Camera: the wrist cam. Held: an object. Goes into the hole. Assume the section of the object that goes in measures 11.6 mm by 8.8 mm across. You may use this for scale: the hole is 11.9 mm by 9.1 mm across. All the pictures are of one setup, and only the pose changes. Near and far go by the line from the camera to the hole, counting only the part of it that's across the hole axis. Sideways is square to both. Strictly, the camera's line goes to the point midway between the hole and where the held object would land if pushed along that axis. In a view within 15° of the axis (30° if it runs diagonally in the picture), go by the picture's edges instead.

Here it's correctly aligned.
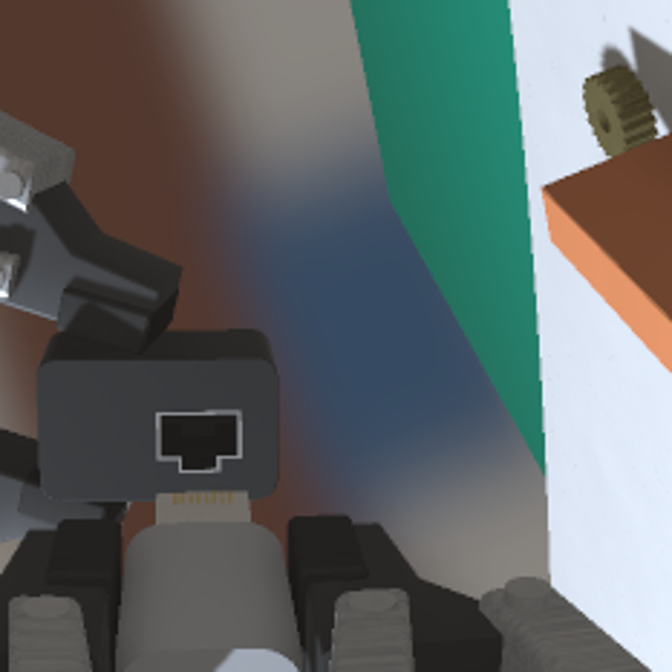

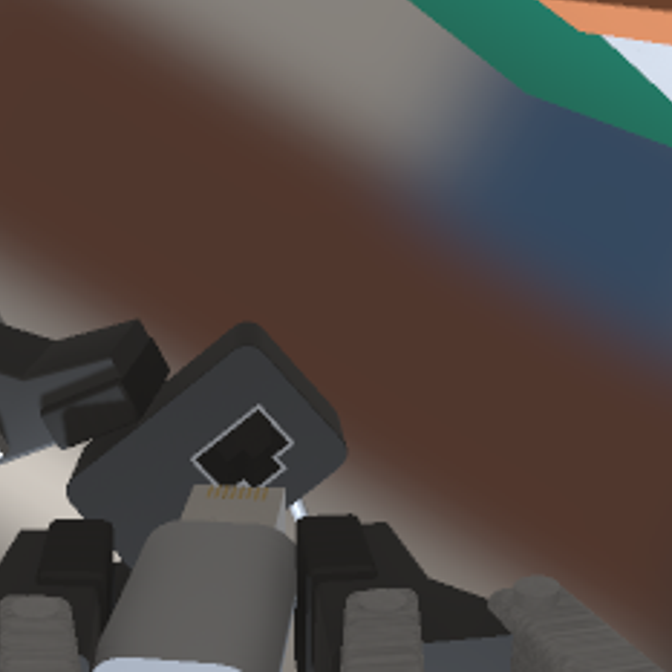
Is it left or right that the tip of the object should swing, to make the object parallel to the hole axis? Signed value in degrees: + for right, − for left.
-7
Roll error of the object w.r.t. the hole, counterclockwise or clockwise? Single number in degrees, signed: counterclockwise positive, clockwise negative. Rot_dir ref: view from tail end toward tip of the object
-40
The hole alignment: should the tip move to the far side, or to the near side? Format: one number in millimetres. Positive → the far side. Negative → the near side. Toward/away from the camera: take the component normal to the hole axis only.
-2
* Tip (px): x=240, y=508

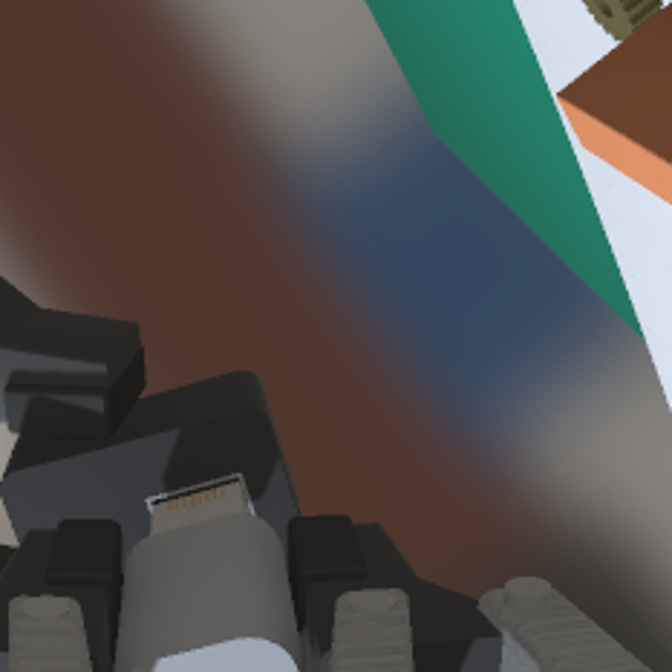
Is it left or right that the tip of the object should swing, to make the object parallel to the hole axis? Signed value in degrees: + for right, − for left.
0
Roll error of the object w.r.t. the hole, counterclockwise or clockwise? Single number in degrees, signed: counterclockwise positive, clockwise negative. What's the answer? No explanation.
0
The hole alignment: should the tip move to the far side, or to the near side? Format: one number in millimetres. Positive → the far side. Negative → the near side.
0
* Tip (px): x=203, y=514

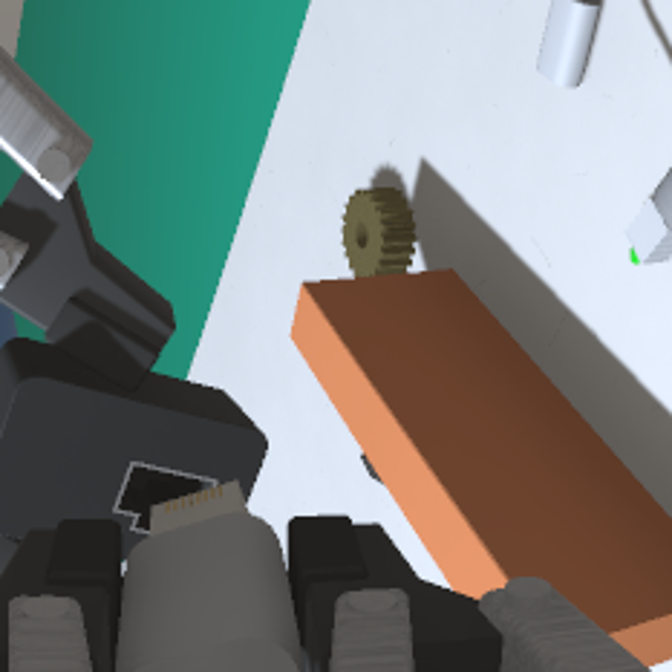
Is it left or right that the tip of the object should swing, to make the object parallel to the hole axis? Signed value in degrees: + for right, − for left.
-12
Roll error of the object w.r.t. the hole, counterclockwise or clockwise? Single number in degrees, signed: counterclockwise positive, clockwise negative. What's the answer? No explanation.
+39
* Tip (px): x=202, y=514

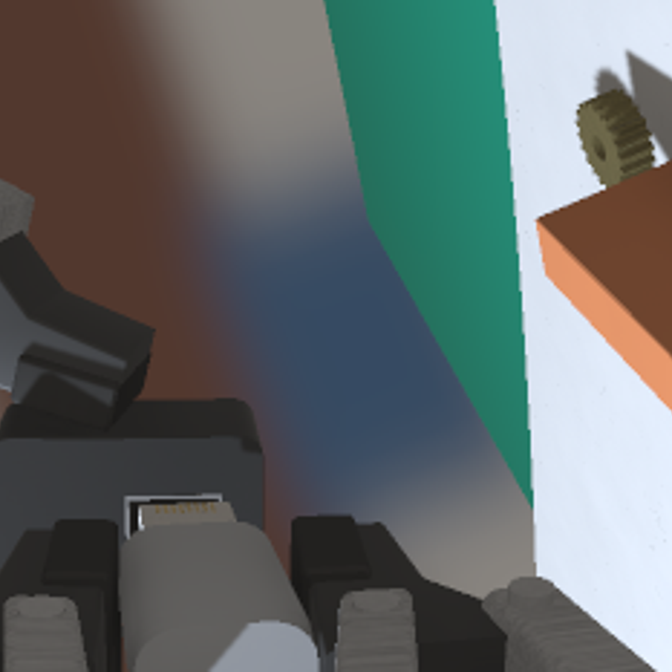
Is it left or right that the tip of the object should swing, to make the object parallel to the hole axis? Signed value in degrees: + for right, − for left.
+4
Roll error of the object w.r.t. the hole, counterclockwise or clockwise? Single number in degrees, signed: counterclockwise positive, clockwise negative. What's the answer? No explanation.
0
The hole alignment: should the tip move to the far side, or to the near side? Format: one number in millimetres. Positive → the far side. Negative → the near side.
+2
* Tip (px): x=184, y=526

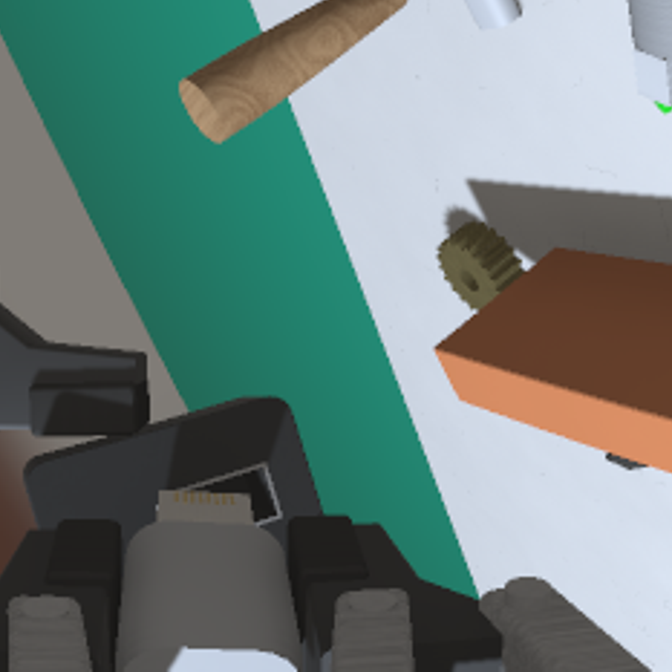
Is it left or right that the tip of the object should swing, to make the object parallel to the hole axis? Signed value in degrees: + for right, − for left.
-8
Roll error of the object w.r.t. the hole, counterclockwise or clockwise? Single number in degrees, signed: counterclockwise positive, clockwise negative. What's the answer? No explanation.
-19
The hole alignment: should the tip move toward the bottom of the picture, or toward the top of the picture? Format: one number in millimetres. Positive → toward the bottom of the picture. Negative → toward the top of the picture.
-1
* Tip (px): x=202, y=514

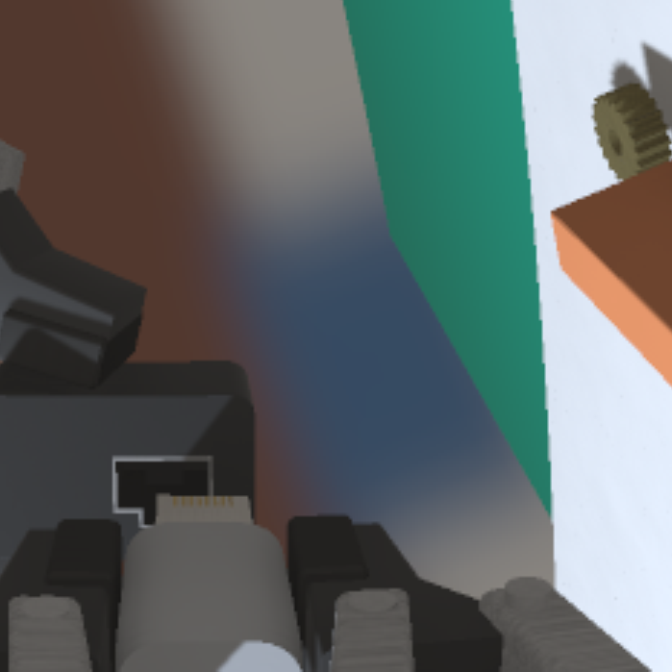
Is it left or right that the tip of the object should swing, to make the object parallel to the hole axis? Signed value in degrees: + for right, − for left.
0
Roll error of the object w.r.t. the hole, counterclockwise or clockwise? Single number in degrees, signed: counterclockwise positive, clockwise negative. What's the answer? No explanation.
-2
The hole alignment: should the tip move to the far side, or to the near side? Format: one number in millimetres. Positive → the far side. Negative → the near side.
-4
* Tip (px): x=202, y=518

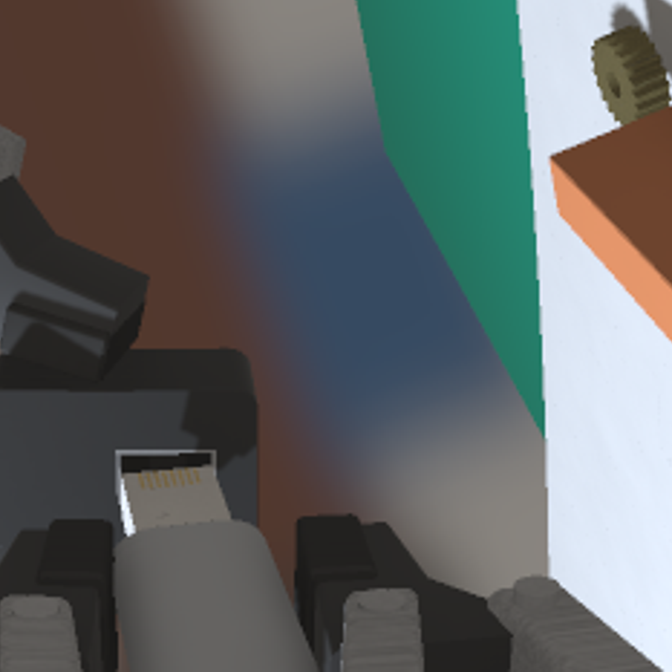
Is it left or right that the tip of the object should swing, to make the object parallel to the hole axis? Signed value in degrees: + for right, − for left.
+10
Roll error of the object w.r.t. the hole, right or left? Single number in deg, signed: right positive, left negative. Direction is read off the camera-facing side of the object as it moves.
0
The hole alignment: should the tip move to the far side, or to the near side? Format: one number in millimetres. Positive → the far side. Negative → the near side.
0
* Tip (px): x=166, y=489
